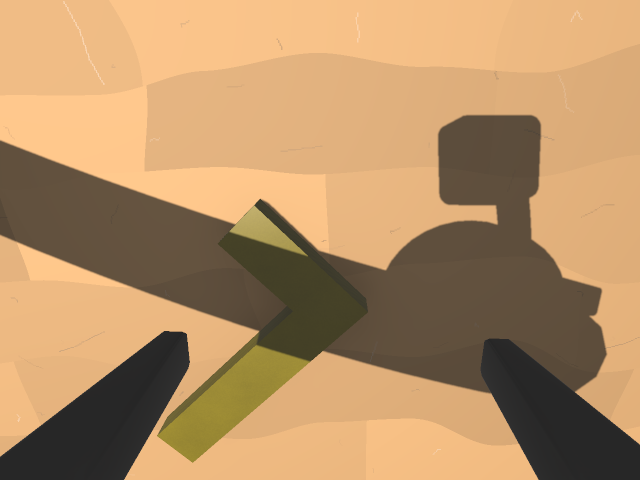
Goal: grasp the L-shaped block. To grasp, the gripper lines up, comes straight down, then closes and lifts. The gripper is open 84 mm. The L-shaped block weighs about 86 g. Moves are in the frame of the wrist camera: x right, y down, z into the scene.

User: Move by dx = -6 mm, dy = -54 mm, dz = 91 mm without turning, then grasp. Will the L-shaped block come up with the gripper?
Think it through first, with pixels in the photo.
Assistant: Open fingertips: (233, 195) and (399, 196)
Their height above the table: 9 mm
Way in: clear.
The fingers overlap it by 7 mm from their tips.
They only catch its edge, so the first finger pushes it aside.
Answer: No.

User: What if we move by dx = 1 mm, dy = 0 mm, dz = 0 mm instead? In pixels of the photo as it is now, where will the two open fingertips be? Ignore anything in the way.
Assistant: (192, 348) and (486, 355)

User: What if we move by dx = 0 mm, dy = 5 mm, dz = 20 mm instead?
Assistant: (207, 347) and (458, 353)

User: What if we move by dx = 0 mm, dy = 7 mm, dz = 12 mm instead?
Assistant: (200, 359) and (467, 366)

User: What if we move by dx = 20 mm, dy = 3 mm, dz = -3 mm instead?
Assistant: (254, 363) and (558, 371)
